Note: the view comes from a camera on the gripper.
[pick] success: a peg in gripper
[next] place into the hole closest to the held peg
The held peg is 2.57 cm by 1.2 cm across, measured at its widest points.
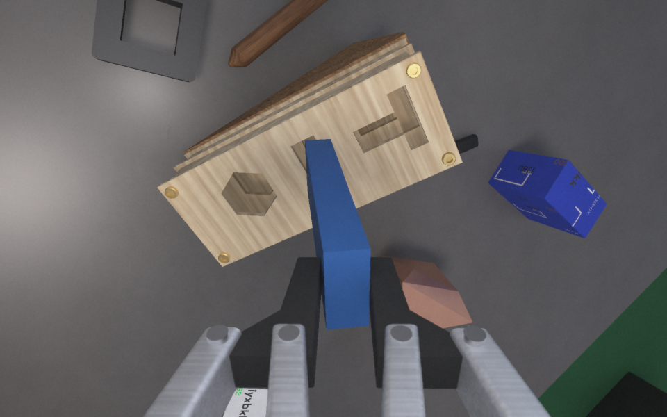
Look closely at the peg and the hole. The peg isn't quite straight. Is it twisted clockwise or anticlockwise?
clockwise
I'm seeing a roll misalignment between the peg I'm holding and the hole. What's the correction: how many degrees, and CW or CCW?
26° CCW
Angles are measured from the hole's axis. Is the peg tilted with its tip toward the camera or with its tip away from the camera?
It's tilted 4° with its tip away from the camera.
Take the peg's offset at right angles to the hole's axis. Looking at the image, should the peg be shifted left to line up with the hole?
Yes
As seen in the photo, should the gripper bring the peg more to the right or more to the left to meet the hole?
It should bring it more to the left.
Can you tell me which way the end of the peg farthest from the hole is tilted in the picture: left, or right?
Right
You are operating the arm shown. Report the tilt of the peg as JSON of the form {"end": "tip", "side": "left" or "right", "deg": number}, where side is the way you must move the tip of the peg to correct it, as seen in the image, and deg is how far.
{"end": "tip", "side": "right", "deg": 6}
